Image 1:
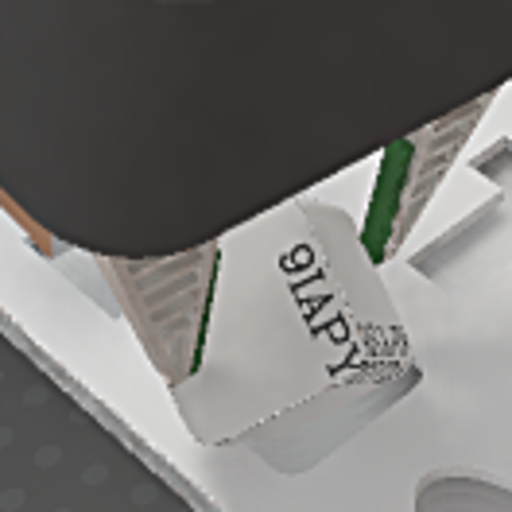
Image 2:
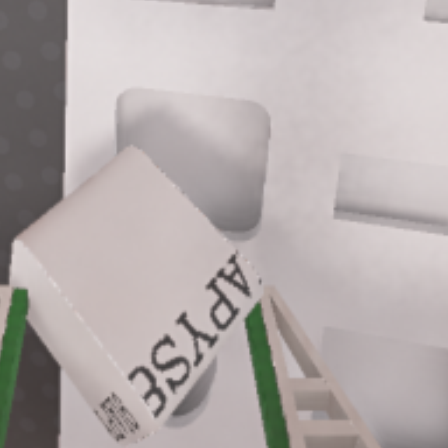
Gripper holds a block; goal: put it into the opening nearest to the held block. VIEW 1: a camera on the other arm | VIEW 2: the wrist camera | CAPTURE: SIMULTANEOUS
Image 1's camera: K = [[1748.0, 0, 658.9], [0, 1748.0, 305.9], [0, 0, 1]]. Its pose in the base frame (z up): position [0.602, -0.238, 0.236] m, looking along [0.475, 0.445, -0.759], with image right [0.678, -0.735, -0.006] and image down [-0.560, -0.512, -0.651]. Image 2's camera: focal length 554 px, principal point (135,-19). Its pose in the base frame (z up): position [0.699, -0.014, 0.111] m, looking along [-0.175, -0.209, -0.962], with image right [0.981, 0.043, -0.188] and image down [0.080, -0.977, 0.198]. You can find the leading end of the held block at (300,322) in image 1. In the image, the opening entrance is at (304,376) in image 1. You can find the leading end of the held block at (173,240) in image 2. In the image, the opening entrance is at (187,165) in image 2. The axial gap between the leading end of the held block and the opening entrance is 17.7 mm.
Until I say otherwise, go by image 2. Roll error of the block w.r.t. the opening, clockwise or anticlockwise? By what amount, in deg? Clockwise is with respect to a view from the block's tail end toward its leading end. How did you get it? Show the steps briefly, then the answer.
Across its leading end, its midline runs from (115,176) to (239,314)
Matched to the opening, that would run from (114,195) to (245,296)
So it's rolled about 24° clockwise
=> clockwise, 24 degrees
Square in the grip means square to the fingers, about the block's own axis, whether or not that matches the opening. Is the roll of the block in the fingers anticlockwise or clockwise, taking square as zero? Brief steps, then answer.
Across its leading end, its midline runs from (115,176) to (239,314)
Square in the fingers, that would run from (113,187) to (244,304)
So it's rolled about 16° clockwise
=> clockwise
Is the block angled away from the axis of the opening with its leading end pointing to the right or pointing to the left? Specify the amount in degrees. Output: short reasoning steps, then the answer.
Leading end at (173,240)
20 mm back along its center line: (84,332)
If it were straight, that would be at (155,336)
The difference has a component of 73.6 px to the left
At about 7.08 px/mm, that's 73.6 / 7.08 = 10.4 mm
Its tail end leans asin(10.4 / 20) = 31° that way, so its leading end points to the right
=> right, 31 degrees
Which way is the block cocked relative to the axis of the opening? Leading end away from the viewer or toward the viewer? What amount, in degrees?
toward, 25 degrees
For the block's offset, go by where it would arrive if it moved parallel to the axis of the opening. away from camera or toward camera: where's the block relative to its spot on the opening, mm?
away from camera, 4.2 mm
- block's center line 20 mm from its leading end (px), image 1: (250,318)
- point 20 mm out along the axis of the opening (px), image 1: (283,297)
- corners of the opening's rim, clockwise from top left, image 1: (172,381), (315,278), (435,372), (291,484)
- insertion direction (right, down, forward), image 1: [0.01, 0.65, 0.76]
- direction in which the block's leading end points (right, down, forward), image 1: [0.16, 0.04, 0.99]
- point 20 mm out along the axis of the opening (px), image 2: (176,228)
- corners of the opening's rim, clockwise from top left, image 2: (115,84), (273,103), (259,245), (110,221)
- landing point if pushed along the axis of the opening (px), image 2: (184,183)
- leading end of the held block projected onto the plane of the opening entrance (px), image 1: (317,391)
